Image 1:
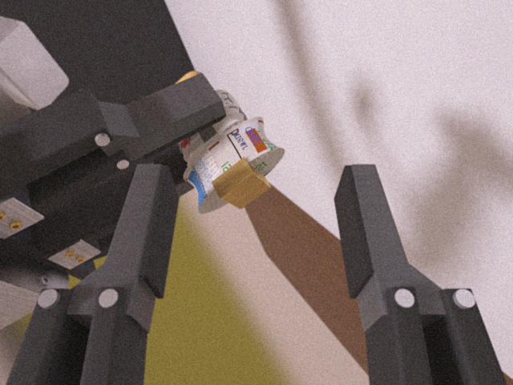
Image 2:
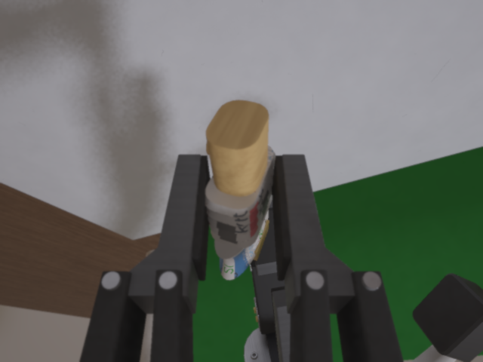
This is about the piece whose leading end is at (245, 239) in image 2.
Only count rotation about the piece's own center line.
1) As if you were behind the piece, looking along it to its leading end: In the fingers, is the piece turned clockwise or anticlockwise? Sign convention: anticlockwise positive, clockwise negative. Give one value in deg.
-20
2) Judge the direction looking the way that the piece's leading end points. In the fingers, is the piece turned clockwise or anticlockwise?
Clockwise
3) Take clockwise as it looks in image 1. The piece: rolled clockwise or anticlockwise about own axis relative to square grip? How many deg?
20 degrees anticlockwise
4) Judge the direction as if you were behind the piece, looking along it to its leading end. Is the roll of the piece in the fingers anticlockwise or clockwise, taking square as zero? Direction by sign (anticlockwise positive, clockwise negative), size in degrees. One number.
-20
